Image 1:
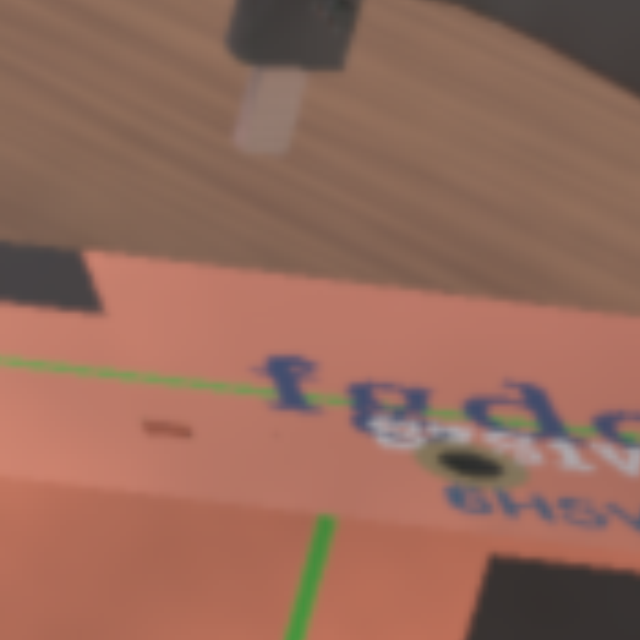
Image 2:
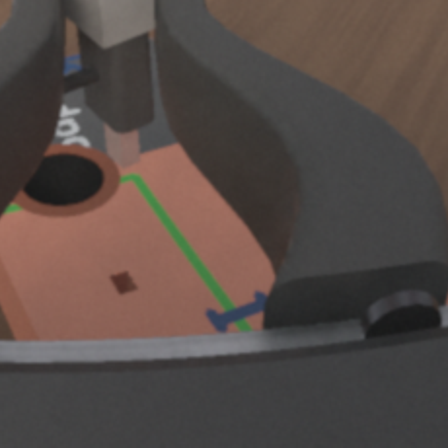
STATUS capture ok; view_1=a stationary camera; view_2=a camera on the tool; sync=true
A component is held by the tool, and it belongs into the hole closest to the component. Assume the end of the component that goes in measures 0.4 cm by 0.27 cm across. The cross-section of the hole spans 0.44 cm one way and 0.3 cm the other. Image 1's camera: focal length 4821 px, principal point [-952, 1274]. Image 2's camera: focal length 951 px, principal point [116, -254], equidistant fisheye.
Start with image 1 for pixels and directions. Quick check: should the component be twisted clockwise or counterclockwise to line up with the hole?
clockwise
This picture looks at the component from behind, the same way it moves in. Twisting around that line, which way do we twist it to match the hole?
Clockwise.
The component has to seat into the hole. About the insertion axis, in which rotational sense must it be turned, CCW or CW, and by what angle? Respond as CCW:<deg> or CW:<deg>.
CW:10
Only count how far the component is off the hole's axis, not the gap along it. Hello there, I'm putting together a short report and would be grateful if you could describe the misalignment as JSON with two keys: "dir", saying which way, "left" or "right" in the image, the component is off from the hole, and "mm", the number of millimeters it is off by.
{"dir": "right", "mm": 1.7}
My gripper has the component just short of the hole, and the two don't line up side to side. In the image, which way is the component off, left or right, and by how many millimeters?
Right, 1.7 mm
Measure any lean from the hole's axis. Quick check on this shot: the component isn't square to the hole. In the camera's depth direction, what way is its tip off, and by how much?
Away from the camera, 3°
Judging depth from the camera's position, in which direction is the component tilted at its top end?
Toward the camera's position
